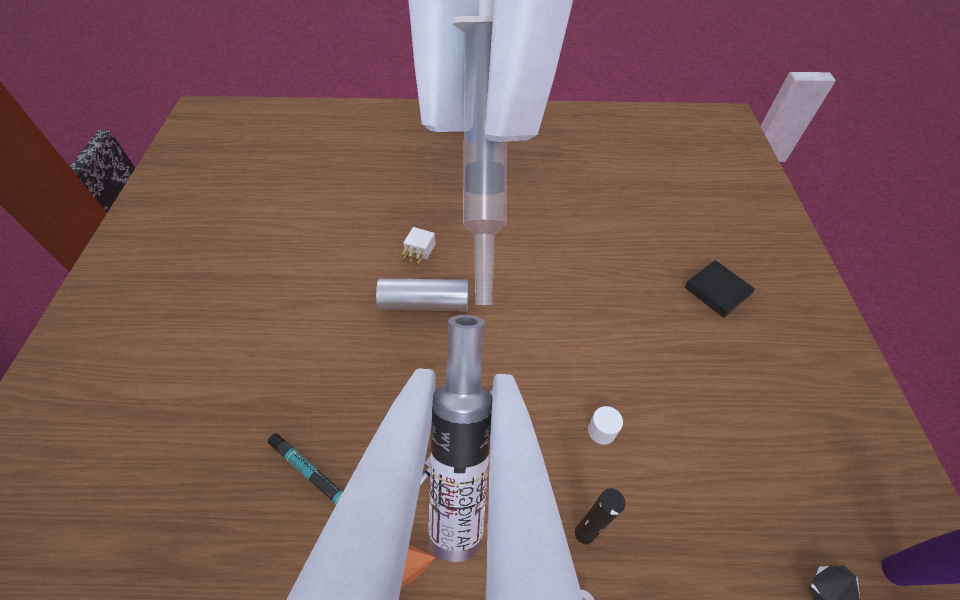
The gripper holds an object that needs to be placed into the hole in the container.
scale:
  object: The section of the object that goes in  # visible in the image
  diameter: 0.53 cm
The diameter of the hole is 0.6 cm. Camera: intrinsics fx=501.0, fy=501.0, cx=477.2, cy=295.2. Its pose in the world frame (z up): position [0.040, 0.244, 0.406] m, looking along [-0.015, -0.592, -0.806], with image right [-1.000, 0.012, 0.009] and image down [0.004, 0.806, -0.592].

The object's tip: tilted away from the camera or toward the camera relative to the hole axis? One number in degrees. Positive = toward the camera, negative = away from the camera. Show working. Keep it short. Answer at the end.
If it were straight, the object would be seen about 71° from end-on
It's seen about 91° from end-on
Its tail end leans 91 - 71 = 20° away from the camera, so its tip points toward the camera
=> +20

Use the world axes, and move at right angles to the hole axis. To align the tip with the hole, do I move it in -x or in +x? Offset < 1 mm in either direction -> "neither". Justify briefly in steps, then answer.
Move right ≈ -4.2 mm, along [-1.00, 0.06, -0.03]
Move away from the camera ≈ 0.0 mm, along [-0.03, -0.82, -0.58]
x: -4.2 × -1.0 + 0.0 × -0.03 = 4.2 mm
=> +x

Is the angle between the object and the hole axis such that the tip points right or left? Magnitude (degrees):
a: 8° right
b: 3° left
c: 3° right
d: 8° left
c

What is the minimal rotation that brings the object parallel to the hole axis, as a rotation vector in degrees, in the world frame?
[-21, -1, -2]

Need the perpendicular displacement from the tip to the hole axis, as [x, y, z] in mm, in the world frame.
[4.2, -0.2, 0.1]

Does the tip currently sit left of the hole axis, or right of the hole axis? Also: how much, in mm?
4.2 mm right
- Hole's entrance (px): [466, 321]
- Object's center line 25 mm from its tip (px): [484, 207]
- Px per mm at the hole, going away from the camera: 1.4
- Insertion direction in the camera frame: [-0.05, 0.95, 0.32]
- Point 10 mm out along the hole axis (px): [468, 284]
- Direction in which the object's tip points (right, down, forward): [-0.01, 1.00, -0.04]
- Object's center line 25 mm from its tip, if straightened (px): [489, 206]
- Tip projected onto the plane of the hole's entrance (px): [482, 322]
